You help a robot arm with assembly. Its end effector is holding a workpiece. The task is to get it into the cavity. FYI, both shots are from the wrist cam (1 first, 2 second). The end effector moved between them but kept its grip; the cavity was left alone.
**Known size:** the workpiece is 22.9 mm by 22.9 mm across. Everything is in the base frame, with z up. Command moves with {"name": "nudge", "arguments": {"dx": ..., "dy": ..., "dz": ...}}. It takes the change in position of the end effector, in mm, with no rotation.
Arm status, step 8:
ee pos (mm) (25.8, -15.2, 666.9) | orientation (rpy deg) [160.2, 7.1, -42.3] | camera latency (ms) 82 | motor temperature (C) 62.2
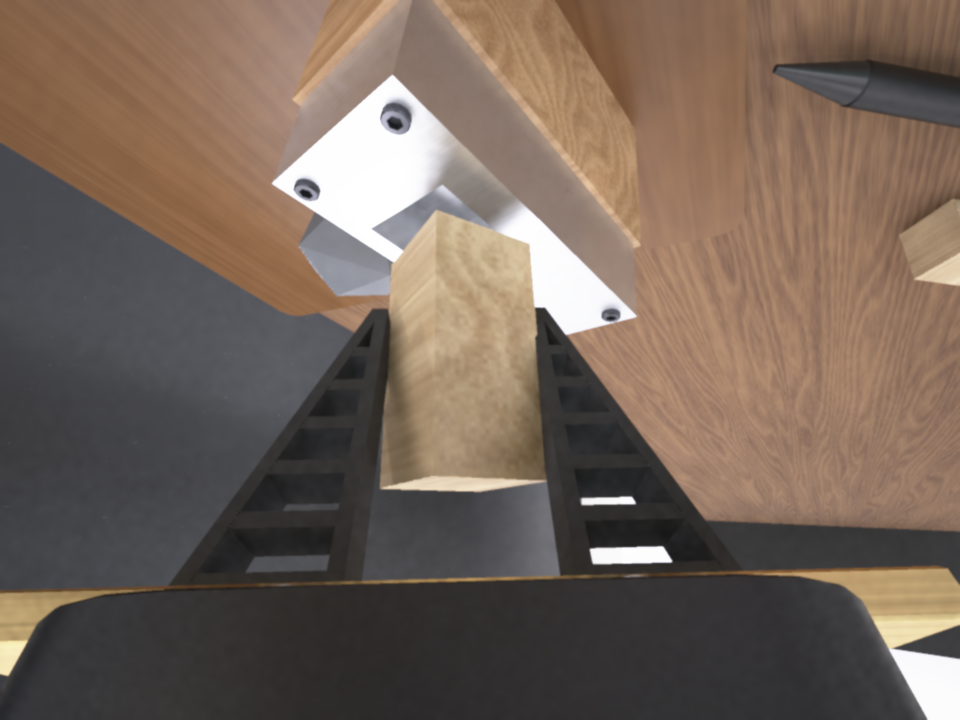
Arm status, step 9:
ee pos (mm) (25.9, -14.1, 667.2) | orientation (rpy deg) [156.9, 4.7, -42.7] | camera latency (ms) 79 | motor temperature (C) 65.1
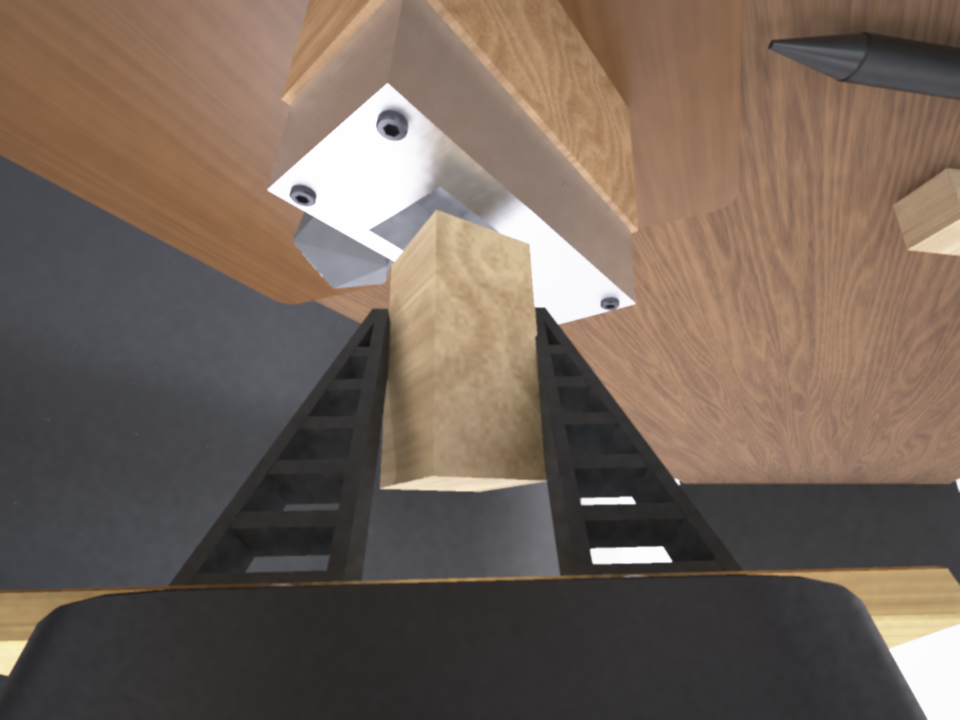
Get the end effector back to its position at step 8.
{"name": "nudge", "arguments": {"dx": -0.1, "dy": -1.1, "dz": -0.3}}
